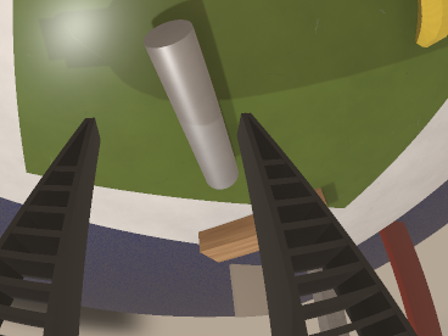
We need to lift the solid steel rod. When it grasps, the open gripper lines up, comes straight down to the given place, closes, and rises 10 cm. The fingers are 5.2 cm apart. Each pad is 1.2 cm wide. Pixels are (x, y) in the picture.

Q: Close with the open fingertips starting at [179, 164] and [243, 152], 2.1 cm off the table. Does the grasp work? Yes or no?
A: No
